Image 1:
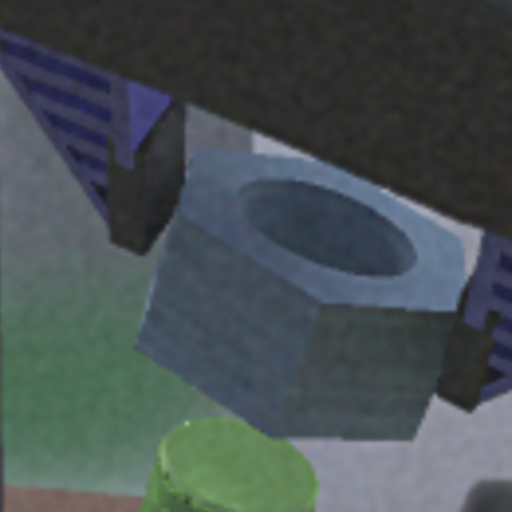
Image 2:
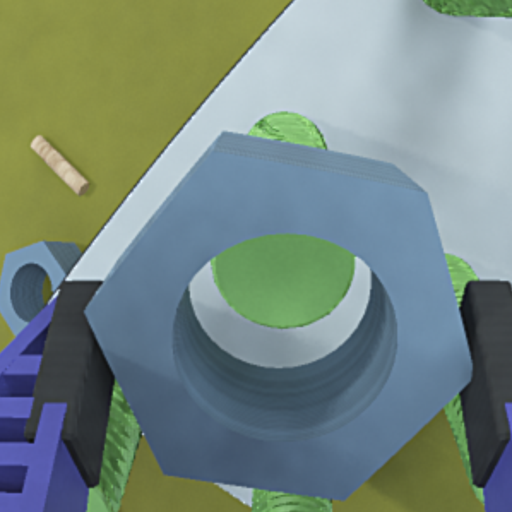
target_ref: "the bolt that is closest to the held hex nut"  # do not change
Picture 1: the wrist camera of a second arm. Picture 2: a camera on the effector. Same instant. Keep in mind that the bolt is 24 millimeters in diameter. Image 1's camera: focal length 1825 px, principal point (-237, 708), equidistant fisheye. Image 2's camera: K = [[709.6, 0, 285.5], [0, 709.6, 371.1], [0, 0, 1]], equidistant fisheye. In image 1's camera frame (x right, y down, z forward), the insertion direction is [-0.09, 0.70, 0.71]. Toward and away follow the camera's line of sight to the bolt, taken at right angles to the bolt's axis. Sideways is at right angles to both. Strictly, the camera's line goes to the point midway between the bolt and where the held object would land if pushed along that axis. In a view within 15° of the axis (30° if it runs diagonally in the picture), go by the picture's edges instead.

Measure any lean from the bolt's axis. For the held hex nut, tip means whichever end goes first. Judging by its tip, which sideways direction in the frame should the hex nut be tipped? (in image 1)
Right

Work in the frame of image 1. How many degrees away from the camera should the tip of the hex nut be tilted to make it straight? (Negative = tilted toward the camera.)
3°

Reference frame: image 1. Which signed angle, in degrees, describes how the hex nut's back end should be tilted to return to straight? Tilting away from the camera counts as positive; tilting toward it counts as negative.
-3°

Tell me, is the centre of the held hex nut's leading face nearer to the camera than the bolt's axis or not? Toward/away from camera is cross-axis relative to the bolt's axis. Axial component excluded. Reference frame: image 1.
No
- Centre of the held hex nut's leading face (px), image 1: (279, 355)
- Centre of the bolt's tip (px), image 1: (241, 464)
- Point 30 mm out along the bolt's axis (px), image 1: (298, 283)
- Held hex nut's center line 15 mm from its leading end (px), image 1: (314, 261)
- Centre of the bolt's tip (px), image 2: (283, 264)
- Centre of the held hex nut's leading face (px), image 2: (280, 285)
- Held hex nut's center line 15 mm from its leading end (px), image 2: (283, 325)
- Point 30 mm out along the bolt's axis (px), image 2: (282, 351)
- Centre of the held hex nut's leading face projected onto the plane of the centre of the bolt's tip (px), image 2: (281, 245)
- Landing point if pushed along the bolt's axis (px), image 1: (248, 453)
